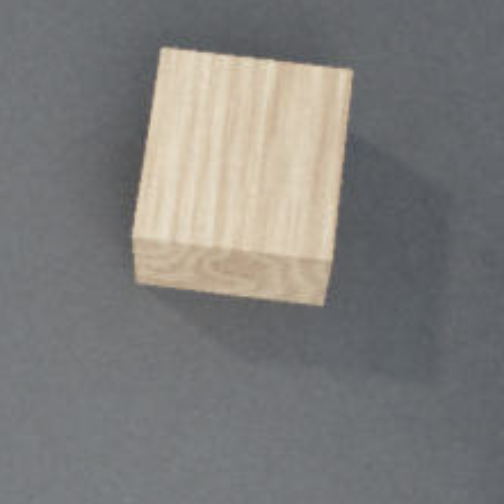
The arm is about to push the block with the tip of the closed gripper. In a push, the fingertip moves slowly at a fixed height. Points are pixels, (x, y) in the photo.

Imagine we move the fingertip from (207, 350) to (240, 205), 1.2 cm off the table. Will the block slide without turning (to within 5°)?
Yes.

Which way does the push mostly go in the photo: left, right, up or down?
up
